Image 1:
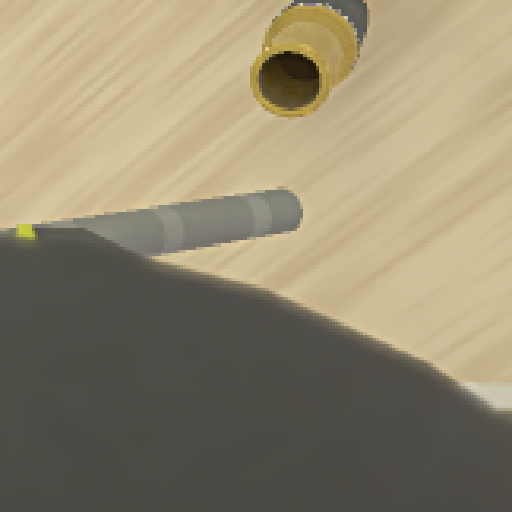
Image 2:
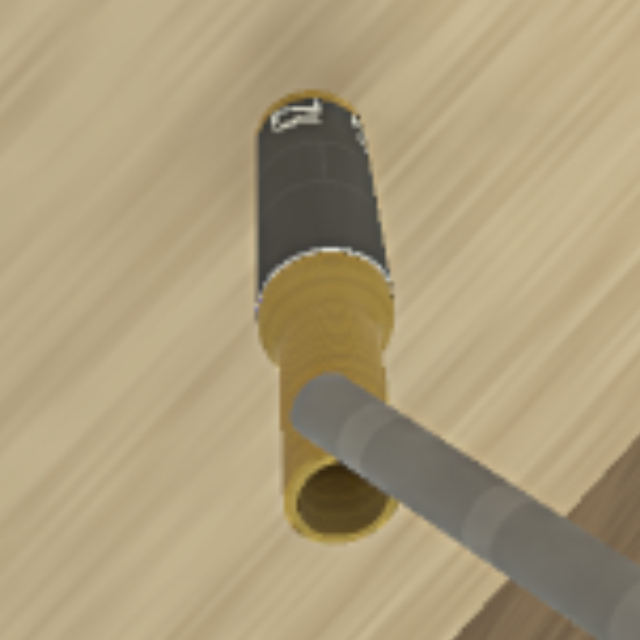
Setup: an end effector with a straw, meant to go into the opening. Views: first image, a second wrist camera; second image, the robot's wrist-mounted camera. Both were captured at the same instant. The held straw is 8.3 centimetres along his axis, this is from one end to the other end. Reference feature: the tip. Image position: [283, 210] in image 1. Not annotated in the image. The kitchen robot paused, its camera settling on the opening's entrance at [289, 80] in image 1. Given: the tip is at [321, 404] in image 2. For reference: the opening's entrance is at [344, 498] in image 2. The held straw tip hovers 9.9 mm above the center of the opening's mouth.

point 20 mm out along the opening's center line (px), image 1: [275, 102]
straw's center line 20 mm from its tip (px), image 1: [190, 225]
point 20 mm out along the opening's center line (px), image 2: [355, 623]
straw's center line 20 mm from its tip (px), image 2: [456, 493]
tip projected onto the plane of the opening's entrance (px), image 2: [317, 352]
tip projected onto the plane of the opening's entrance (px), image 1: [290, 193]
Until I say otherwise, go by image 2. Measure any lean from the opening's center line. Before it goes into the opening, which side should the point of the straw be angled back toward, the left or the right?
It should be angled back toward the right.
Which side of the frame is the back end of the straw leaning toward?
Right
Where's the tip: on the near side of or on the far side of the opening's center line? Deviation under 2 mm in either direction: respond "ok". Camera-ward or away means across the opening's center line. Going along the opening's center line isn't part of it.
near side
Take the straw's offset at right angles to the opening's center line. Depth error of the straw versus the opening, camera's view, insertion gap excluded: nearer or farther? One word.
nearer
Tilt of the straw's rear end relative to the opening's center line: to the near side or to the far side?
far side
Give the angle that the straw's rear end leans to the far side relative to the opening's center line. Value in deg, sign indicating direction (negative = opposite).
2
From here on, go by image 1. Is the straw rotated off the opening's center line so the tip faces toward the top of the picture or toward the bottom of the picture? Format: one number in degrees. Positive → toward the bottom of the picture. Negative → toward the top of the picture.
3
